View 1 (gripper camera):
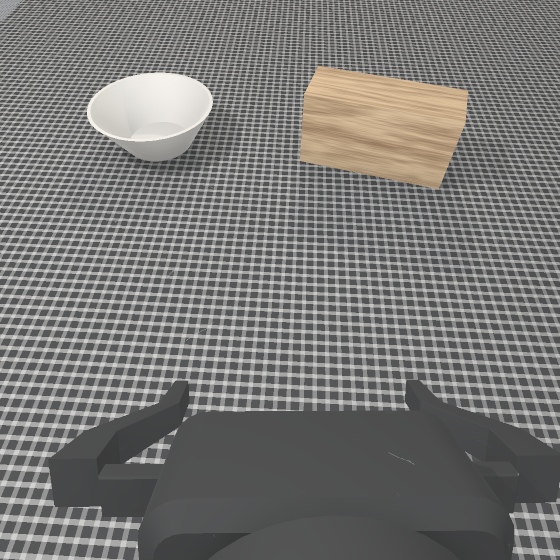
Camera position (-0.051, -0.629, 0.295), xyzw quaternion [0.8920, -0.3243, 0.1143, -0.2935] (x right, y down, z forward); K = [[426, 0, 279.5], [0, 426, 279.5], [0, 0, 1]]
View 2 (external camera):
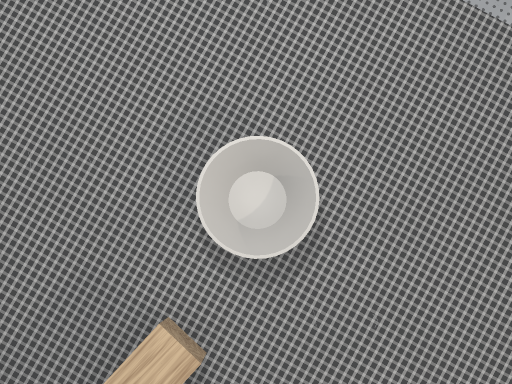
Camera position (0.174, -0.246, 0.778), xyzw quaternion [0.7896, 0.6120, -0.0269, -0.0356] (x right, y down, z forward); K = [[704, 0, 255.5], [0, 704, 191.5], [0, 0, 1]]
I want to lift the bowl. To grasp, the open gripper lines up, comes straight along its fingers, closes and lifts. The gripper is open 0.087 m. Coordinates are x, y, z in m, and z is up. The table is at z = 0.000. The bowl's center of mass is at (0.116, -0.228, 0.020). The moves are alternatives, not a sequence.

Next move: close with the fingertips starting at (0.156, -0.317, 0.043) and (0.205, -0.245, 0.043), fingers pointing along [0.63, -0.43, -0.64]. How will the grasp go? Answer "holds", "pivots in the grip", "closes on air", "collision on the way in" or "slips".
closes on air

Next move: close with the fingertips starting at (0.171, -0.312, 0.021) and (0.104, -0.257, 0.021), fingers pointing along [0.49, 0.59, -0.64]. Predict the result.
A finger hits the bowl on the way in.
